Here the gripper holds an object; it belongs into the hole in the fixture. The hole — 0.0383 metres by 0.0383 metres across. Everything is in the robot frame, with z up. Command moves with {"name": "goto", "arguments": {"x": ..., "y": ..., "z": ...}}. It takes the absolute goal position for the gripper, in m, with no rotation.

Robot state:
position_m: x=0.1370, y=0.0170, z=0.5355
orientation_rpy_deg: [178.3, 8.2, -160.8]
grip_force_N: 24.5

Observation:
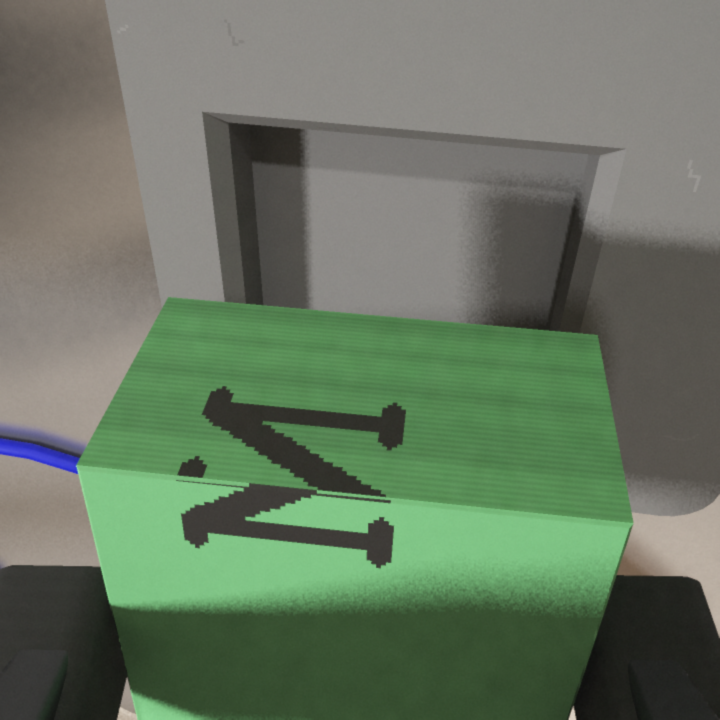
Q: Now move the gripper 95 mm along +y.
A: {"name": "goto", "arguments": {"x": 0.1370, "y": 0.1120, "z": 0.5355}}

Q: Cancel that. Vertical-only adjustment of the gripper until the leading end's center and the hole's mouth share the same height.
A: {"name": "goto", "arguments": {"x": 0.1370, "y": 0.0170, "z": 0.5134}}
